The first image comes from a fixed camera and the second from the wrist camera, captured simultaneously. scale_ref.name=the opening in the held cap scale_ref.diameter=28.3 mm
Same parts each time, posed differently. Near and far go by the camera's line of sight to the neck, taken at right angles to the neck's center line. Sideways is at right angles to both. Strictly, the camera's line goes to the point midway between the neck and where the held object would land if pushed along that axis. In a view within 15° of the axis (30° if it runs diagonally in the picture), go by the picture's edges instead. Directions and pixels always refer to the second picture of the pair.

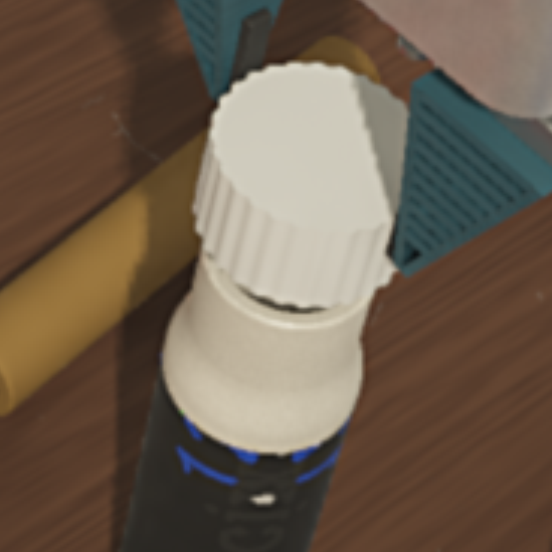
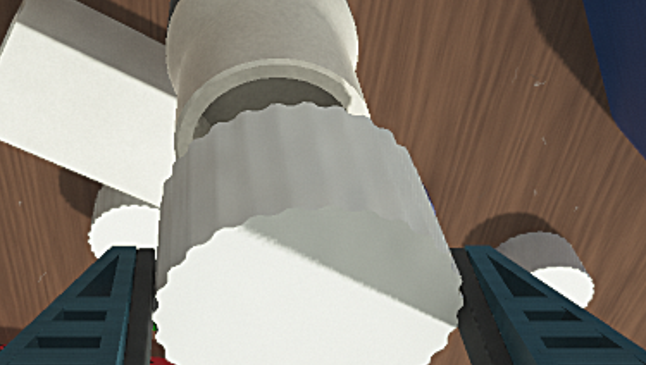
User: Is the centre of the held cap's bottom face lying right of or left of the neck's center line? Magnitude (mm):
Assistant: 1.0 mm right
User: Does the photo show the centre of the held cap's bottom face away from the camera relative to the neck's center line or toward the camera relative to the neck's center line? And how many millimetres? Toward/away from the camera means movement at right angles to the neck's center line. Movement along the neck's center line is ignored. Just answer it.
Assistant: 1.9 mm away
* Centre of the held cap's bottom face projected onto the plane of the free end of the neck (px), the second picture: x=281, y=157

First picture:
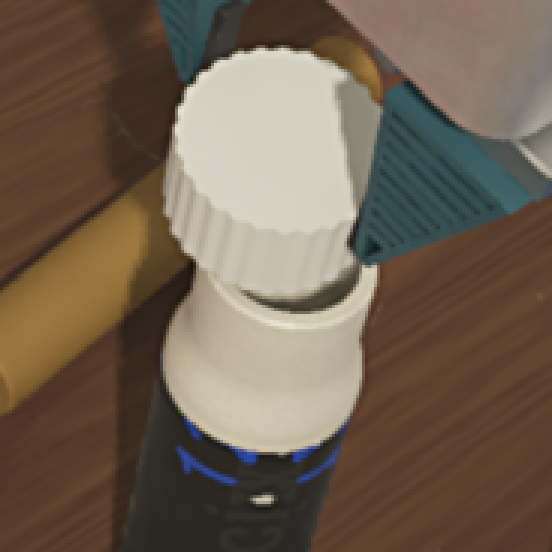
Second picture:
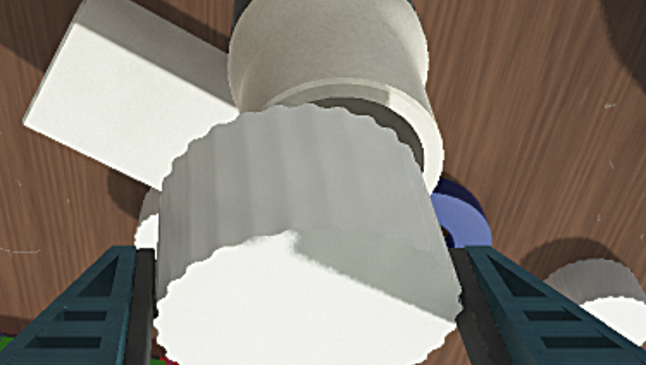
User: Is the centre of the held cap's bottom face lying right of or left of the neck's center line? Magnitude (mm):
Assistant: 6.5 mm left
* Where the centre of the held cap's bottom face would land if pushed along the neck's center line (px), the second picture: x=288, y=168

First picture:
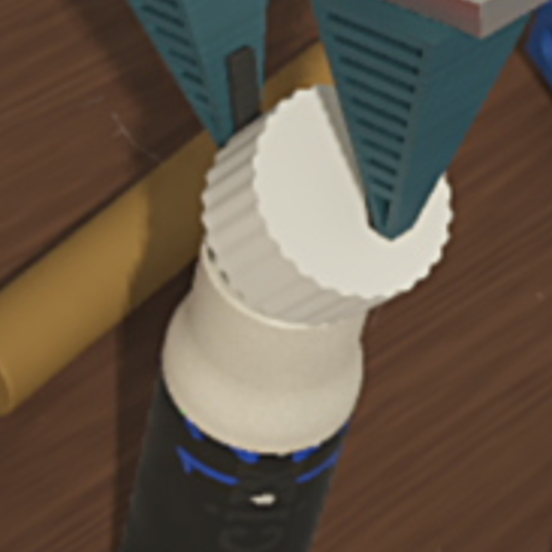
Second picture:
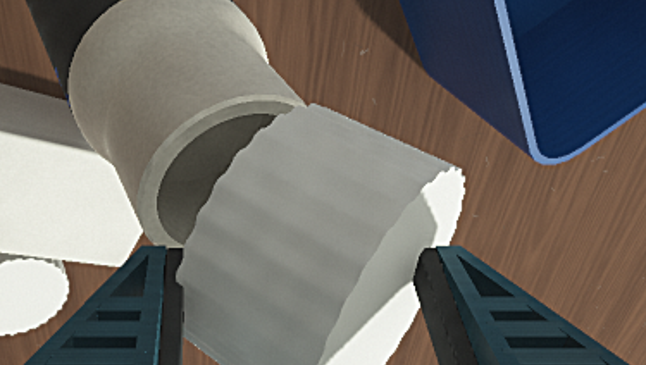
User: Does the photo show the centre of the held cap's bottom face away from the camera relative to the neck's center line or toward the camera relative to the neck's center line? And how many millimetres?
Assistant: 0.0 mm
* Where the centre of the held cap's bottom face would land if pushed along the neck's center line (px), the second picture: x=238, y=186

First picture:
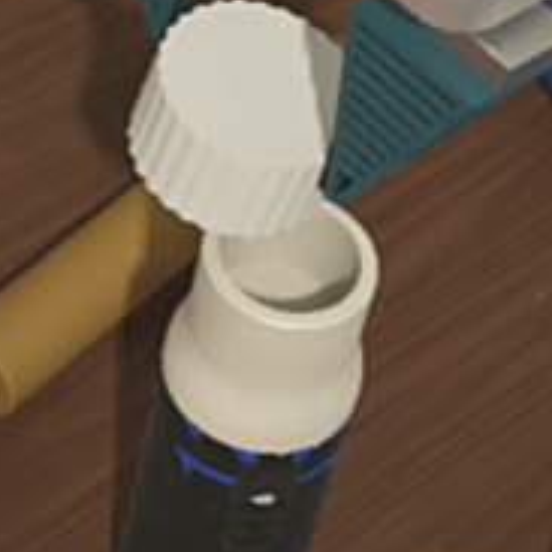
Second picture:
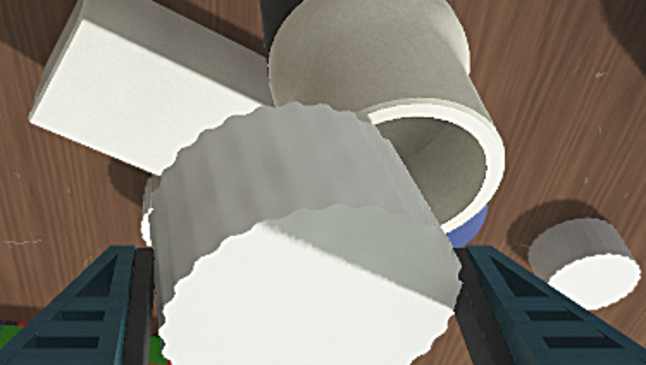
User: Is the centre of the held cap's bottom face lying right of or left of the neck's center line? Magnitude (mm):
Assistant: 16.5 mm left
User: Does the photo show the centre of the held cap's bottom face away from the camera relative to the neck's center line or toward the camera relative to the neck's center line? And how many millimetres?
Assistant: 6.1 mm toward
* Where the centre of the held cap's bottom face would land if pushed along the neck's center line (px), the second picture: x=273, y=173

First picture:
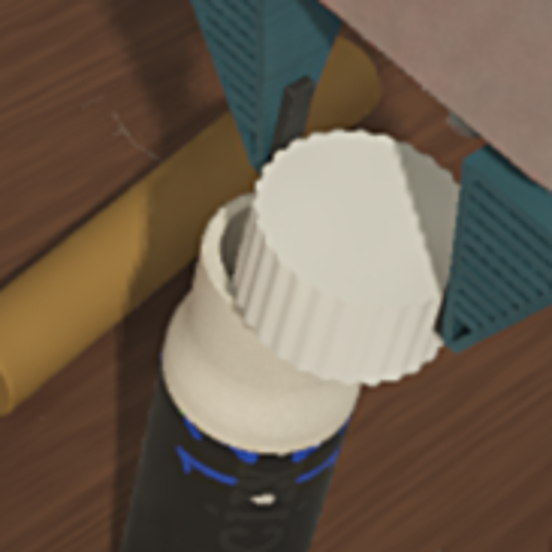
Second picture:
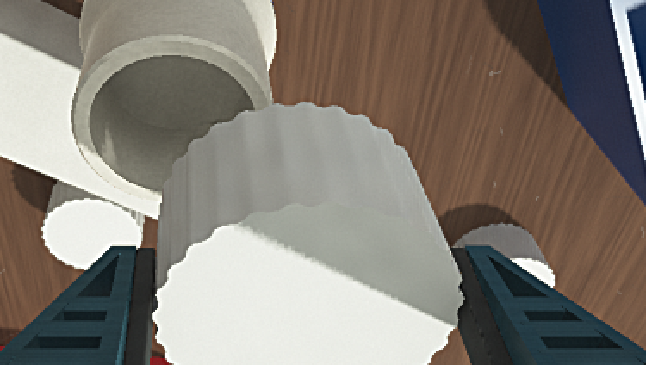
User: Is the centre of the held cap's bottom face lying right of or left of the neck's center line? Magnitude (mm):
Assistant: 14.4 mm right
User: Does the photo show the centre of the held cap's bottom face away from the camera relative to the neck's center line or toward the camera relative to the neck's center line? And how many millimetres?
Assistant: 6.6 mm away
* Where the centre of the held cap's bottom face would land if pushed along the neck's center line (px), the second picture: x=280, y=161
